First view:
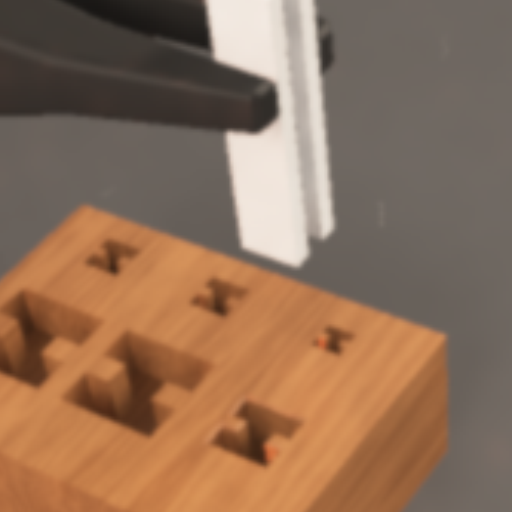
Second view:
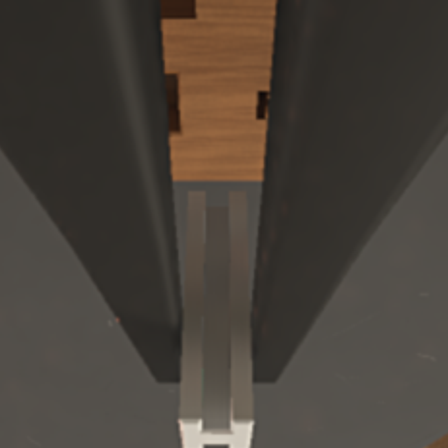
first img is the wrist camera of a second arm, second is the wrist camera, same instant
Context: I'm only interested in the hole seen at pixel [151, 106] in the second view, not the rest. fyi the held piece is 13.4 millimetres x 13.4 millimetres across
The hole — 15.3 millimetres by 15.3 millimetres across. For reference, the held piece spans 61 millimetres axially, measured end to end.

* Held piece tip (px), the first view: [288, 240]
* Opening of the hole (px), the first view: [255, 430]
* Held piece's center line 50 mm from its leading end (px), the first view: [263, 25]
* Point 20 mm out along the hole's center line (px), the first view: [245, 365]
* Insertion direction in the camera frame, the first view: [0.10, 0.66, 0.75]
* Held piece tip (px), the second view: [217, 214]
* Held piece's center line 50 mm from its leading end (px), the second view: [216, 388]
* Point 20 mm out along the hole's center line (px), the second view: [147, 154]
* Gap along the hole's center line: 40.7 mm
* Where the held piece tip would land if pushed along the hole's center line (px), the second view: [217, 110]
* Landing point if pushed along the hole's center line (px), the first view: [304, 380]

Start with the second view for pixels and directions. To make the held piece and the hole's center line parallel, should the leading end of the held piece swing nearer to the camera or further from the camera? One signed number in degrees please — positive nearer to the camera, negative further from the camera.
0

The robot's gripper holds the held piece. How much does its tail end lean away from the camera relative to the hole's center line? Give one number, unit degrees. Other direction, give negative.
0

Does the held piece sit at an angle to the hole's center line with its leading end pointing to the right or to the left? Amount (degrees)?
0°
